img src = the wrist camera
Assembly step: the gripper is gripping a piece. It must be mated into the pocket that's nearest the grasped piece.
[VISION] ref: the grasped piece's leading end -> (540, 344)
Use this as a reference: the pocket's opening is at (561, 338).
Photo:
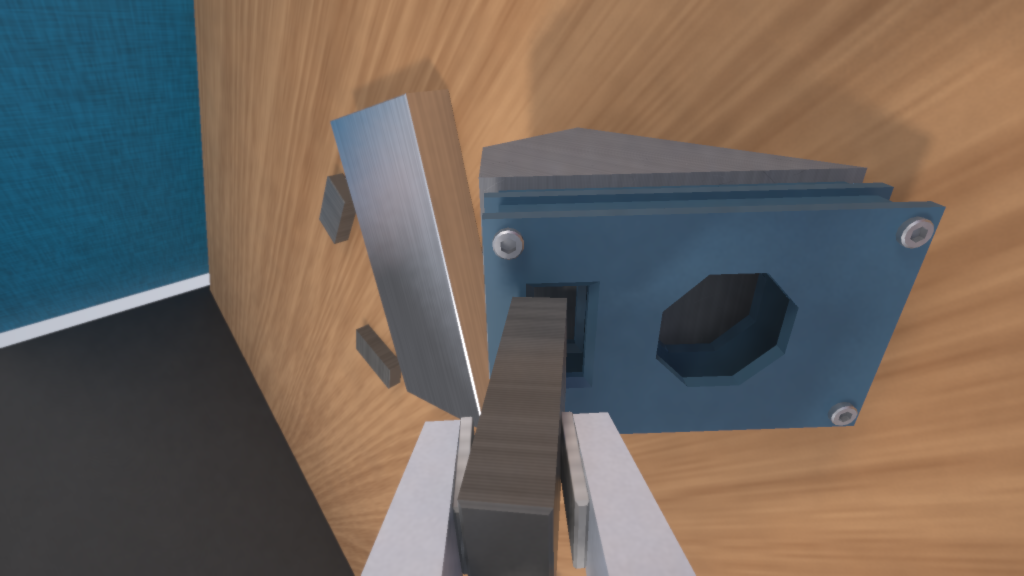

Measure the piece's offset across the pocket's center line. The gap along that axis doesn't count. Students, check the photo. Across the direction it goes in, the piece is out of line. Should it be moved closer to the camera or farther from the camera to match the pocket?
Farther

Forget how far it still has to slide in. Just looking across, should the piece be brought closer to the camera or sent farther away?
farther away

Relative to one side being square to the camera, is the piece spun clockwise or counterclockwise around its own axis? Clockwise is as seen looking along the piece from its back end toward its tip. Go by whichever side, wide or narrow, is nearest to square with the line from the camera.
Counterclockwise

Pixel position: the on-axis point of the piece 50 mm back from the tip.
(513, 542)

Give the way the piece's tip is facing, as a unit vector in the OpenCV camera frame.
[0.13, -0.46, 0.88]

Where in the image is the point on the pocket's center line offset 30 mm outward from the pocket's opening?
(579, 427)

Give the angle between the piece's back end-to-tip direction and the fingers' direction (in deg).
9.1°

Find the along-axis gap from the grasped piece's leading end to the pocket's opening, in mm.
4.1 mm

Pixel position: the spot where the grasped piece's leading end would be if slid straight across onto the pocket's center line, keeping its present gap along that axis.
(563, 348)

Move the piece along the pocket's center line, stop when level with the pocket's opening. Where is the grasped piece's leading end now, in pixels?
(539, 334)

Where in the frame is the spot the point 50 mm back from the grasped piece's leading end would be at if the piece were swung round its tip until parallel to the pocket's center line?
(568, 544)
